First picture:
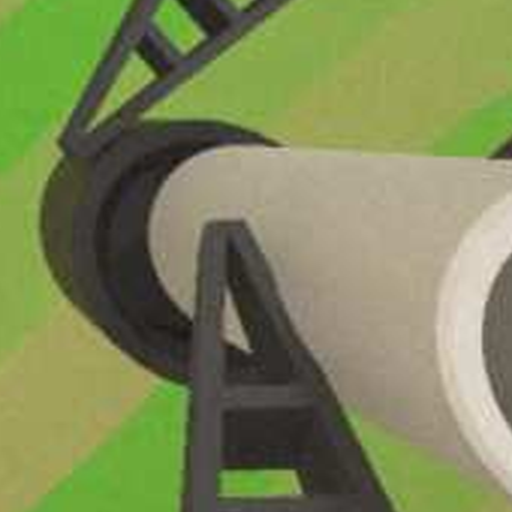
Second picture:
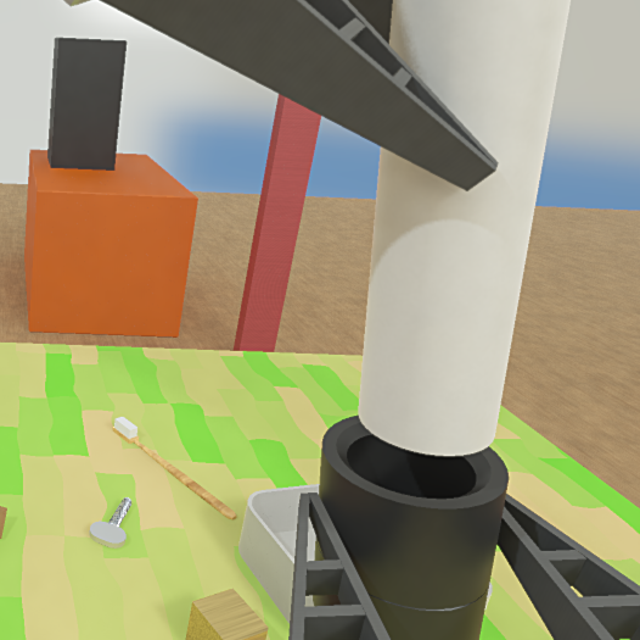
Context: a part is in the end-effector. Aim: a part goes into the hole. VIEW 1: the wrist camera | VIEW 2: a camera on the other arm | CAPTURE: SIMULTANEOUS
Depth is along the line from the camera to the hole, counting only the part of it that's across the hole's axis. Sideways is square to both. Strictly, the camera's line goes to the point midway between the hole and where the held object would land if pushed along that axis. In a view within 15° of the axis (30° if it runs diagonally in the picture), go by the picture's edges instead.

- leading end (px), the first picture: (249, 243)
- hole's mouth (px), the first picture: (208, 253)
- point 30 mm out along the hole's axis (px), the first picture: (273, 278)
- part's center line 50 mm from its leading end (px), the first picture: (409, 290)
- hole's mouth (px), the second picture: (410, 455)
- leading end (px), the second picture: (423, 420)
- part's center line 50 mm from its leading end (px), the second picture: (462, 116)
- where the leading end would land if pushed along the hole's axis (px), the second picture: (417, 465)
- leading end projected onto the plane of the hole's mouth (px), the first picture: (231, 237)
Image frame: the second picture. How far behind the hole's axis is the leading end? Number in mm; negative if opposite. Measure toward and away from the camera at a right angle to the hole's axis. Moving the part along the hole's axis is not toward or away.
-2.7
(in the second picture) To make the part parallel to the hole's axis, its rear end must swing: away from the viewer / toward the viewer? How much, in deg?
away, 0.8°
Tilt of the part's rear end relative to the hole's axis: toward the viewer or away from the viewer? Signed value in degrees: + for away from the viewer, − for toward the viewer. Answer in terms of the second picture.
-0.8
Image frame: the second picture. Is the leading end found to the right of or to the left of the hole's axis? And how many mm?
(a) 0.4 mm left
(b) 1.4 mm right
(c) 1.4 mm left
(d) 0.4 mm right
b
